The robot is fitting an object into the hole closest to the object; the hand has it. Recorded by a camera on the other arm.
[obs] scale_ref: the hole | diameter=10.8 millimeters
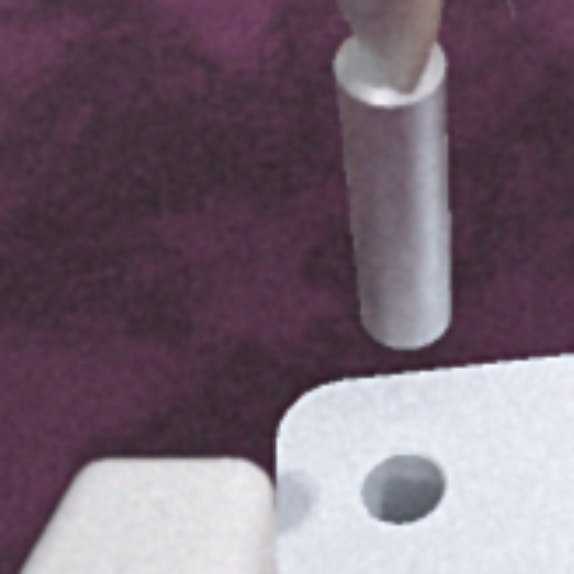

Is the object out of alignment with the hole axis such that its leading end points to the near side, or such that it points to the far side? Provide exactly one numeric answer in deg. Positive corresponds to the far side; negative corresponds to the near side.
+6
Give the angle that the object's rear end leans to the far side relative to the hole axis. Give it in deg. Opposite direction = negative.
-6
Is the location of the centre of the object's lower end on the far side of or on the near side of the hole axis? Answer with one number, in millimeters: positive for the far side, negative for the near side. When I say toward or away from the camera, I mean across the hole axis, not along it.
+3.8
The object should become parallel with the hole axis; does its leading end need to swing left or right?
Right
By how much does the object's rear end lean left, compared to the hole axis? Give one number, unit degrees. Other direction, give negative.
-5
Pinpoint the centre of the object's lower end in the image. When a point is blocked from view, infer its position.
(406, 316)
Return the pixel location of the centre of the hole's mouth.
(402, 486)
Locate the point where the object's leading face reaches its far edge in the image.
(399, 288)
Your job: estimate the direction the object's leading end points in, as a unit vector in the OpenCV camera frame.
[-0.05, 0.50, 0.86]
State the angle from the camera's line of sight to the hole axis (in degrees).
35
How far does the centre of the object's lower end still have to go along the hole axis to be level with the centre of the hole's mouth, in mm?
27.6 mm
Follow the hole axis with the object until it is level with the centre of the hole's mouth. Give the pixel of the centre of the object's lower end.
(438, 452)
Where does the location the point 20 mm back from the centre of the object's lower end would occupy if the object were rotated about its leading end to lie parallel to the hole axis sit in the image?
(377, 195)
